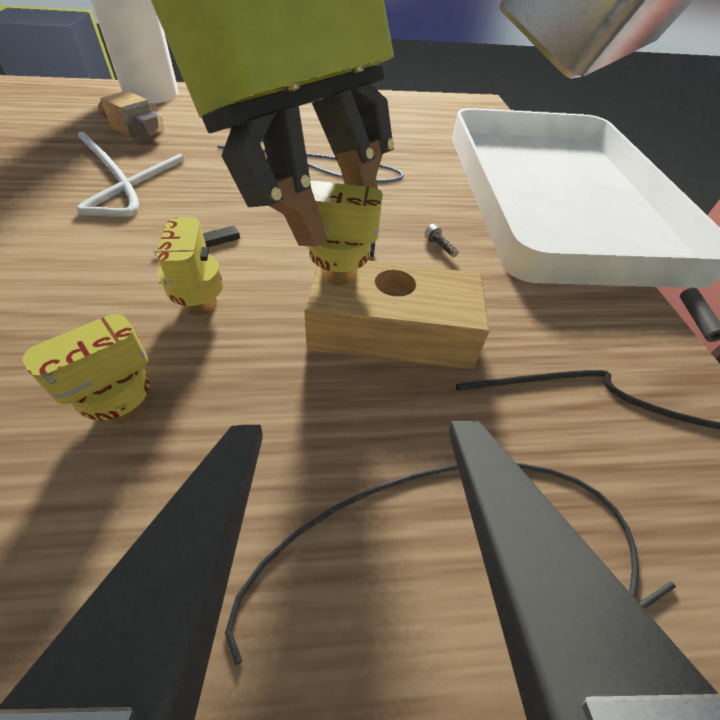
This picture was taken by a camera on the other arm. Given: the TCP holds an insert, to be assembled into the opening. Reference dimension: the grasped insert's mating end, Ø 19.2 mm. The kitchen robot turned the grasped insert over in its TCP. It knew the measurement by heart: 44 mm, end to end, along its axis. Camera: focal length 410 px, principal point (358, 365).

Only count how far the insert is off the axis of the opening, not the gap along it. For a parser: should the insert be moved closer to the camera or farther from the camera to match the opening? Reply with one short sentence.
It should be moved closer to the camera.

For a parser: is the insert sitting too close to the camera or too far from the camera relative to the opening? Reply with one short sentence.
It is too far from the camera.

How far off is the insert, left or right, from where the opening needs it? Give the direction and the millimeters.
30 mm left

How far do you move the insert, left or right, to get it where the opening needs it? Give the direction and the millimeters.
30 mm right
